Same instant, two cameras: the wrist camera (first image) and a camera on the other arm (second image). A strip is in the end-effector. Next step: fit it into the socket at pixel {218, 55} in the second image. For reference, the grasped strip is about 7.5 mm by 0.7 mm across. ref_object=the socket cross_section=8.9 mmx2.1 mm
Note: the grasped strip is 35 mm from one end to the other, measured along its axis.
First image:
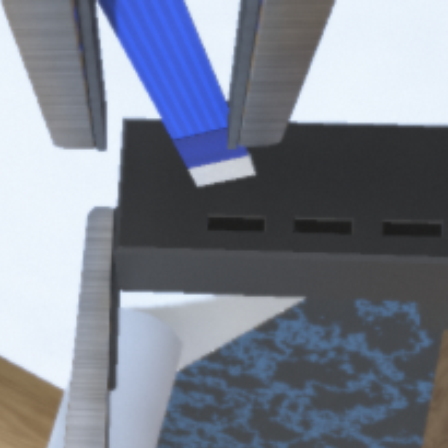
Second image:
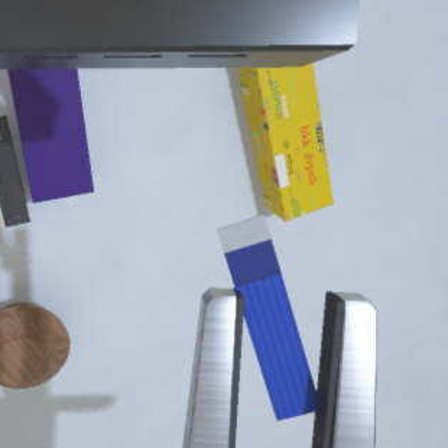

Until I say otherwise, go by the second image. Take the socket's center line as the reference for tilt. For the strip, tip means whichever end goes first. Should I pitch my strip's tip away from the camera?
Yes.

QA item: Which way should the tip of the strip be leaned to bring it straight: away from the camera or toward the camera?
The tip should be leaned 6° away from the camera.

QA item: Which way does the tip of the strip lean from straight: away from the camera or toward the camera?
The tip leans 6° toward the camera.

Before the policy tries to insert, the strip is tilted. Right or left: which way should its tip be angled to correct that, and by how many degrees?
Right, 19 degrees

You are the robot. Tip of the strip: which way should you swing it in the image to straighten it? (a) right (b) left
a

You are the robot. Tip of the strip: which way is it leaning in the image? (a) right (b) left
b

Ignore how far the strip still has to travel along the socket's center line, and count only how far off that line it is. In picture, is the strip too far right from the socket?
Yes

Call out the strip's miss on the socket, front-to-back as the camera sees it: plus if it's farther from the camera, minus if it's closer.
-6.6 mm

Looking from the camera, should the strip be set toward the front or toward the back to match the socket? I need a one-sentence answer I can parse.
It should be set toward the back.
